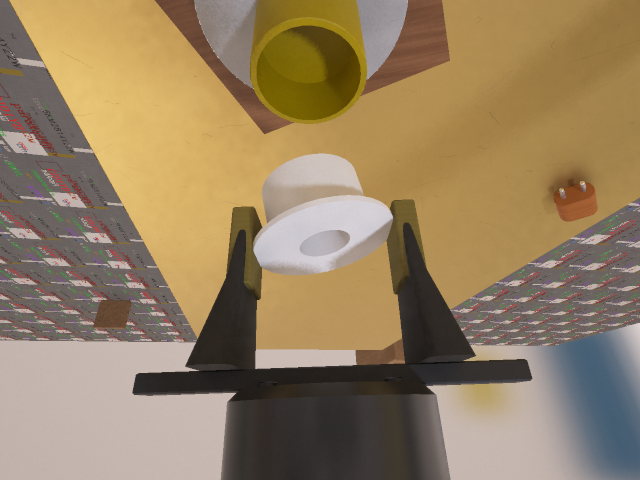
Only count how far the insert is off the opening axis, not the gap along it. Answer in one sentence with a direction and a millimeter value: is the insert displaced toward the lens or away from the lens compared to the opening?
It is displaced 27 mm away from the lens.

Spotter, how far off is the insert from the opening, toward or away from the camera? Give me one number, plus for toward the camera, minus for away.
-27 mm

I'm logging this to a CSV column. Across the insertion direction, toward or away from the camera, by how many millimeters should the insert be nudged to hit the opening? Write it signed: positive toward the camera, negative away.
27

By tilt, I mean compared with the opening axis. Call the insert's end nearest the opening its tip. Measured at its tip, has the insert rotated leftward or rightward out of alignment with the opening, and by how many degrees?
Leftward, 12°
